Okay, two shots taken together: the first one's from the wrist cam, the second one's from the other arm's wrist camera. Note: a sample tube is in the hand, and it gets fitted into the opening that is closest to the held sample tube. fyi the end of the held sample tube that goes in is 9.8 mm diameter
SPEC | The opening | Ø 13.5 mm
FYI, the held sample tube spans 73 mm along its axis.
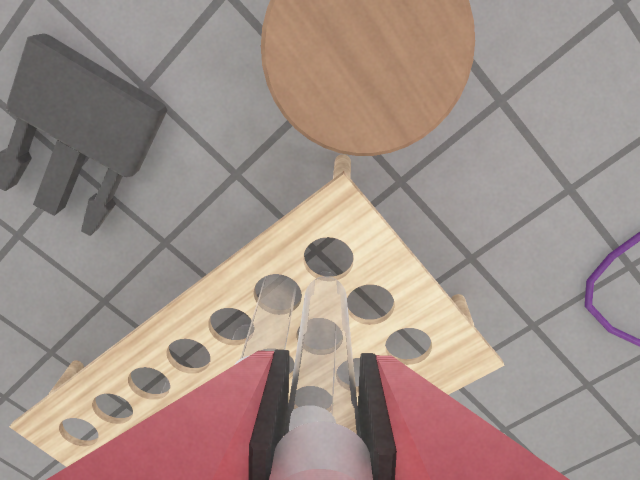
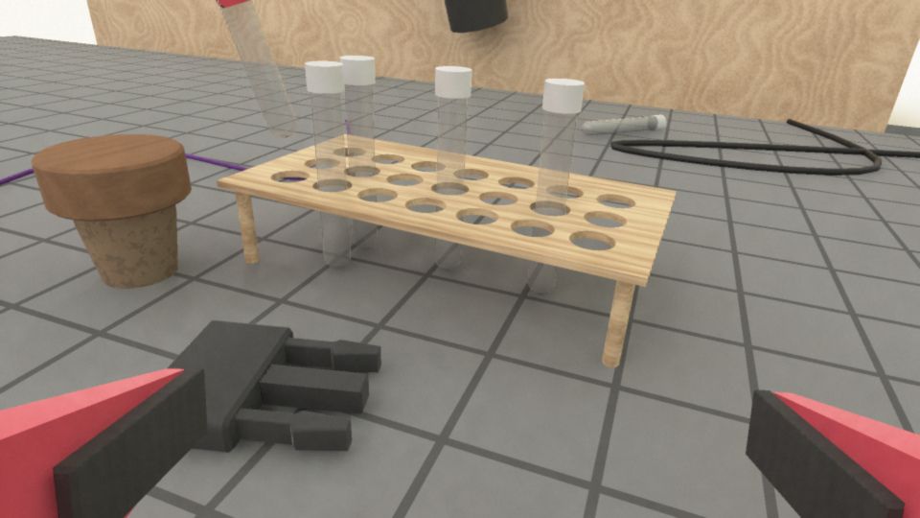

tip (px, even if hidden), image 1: x=325, y=290
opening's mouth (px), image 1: x=328, y=259
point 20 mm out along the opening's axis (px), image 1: x=324, y=302
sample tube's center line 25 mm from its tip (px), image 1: x=324, y=331
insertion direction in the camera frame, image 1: [0.06, -0.46, 0.89]
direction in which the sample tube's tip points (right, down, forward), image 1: [0.02, -0.22, 0.98]
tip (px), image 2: x=287, y=136
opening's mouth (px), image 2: x=290, y=176
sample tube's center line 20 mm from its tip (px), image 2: x=265, y=79
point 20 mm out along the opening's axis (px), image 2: x=284, y=120
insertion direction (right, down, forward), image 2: [-0.05, 0.89, 0.45]
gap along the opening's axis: 14.4 mm
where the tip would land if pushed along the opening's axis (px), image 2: x=291, y=176
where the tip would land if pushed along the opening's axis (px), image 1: x=328, y=261
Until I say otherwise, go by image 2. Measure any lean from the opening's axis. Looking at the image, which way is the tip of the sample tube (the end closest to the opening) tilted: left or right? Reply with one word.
right
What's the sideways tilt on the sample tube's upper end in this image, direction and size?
Left, 15°
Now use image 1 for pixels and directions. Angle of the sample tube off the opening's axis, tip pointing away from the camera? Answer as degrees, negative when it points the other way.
15
